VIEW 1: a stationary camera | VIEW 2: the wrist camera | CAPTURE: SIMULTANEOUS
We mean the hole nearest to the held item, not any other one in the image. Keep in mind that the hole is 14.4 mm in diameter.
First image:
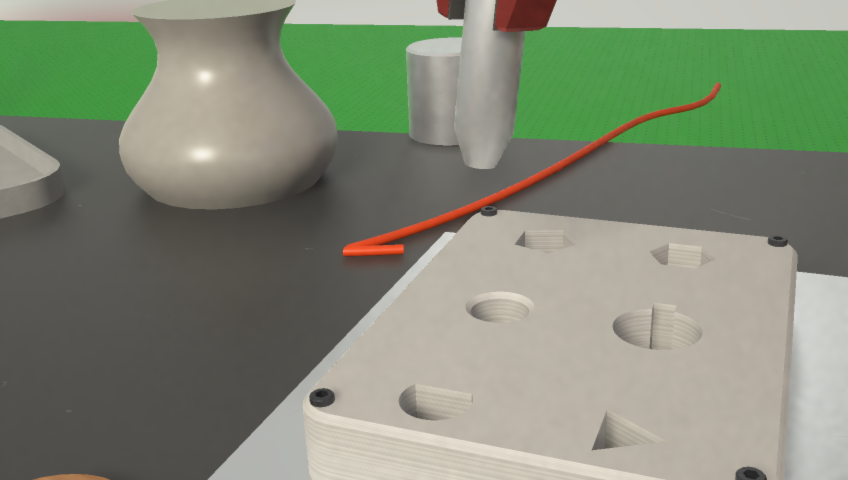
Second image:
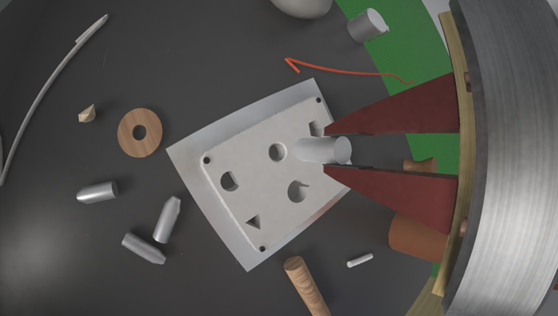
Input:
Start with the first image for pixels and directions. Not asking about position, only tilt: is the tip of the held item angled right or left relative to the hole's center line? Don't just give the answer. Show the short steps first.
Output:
Tip at (480, 164)
20 mm back along its center line: (489, 76)
If it were straight, that would be at (479, 76)
The difference has a component of 10.2 px right
At about 4.59 px/mm, that's 10.2 / 4.59 = 2.2 mm
Its back end leans asin(2.2 / 20) = 6° that way, so its tip points left
Final answer: Left

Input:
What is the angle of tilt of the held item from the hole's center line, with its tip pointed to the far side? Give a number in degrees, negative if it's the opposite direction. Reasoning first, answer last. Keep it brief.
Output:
If it were straight, the held item would be seen about 72° from end-on
It's seen about 74° from end-on
Its back end leans 74 - 72 = 2° to the far side, so its tip points to the near side
Final answer: -2

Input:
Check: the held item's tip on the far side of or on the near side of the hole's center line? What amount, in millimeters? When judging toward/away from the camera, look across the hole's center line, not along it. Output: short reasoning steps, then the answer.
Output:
The first image: tip at (480, 164), hole at (499, 306)
The second image: tip at (295, 149), hole at (277, 152)
Let g be the gap along the axis, d the offset away from the first image's camera, and s the offset to the right in the first image
s ≈ -4.3 mm
In the first image it looks 32.1 mm out along the axis: 0.89 g + 0.45 d = 32.1
In the second image it looks -0.7 mm across the axis (down is positive): -0.67 d + 0.74 s = -0.7
Solving: g = 37.9 mm, d = -3.7 mm
Final answer: 3.7 mm to the near side
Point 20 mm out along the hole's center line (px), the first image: (499, 230)
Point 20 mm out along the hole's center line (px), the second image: (289, 151)
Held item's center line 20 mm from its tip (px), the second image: (317, 149)
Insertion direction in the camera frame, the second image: [-0.43, 0.01, 0.90]
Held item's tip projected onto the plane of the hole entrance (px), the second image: (271, 151)
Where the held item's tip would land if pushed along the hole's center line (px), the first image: (482, 313)
